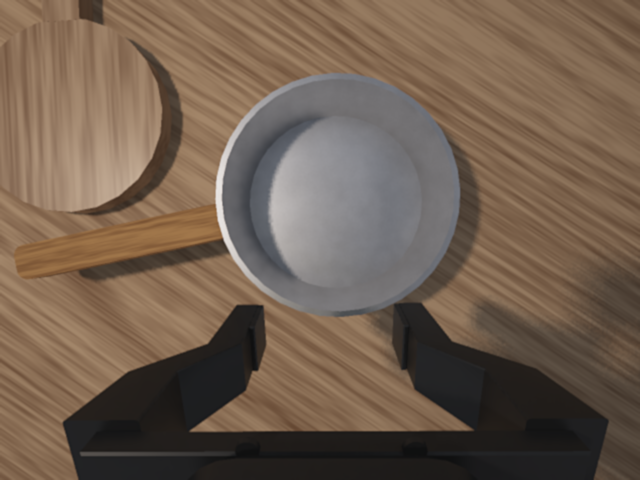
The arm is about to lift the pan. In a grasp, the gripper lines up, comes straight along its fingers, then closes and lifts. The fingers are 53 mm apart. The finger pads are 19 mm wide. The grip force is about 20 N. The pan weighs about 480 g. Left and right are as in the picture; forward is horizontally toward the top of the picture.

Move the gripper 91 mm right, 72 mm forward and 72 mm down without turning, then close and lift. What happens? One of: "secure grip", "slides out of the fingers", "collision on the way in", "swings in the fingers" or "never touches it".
swings in the fingers

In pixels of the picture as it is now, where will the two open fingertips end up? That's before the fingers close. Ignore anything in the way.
[429, 183] and [513, 181]

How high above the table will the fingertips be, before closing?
26 mm
